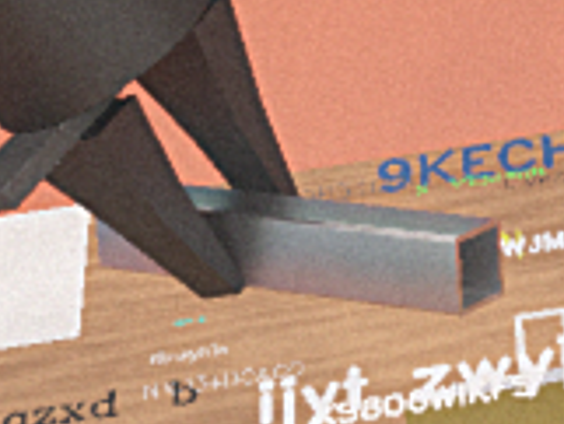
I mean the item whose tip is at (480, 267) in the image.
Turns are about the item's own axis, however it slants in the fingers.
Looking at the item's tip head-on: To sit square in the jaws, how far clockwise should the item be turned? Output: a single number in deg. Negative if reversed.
-27
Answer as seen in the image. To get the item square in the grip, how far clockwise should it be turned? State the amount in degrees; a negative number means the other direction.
-27
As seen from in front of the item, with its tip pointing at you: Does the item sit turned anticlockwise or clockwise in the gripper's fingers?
clockwise
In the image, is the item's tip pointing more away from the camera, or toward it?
toward
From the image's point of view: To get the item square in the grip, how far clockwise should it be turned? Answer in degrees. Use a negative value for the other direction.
-27
